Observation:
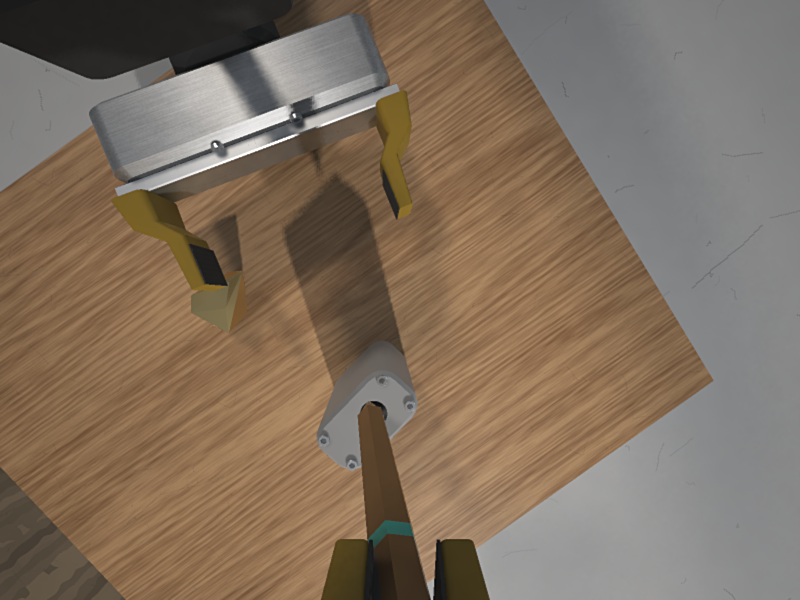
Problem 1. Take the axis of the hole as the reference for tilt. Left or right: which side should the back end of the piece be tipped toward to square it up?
Left

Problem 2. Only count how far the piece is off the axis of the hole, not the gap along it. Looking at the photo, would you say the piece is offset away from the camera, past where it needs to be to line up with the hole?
No

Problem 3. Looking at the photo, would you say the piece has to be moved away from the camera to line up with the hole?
Yes

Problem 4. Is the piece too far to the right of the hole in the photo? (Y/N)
N

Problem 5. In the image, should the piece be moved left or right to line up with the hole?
Right
